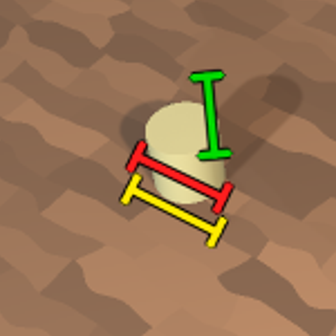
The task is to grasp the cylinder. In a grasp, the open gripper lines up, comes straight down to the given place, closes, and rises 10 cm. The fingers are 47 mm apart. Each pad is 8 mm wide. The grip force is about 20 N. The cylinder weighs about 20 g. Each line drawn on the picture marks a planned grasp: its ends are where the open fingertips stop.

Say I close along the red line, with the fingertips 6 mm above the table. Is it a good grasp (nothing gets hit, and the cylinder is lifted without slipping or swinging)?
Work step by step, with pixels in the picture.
Open fingertips: [136, 156] and [222, 198]
Way in: clear.
The fingers overlap it by 24 mm from their tips.
Width at the pads: 30 mm
Once gripped, the pads press on it head-on.
Weight: about 20 g
Center of mass: [186, 152], 7 mm horizontally from the middle of where it's gripped
The pads can hold that.
Answer: Yes
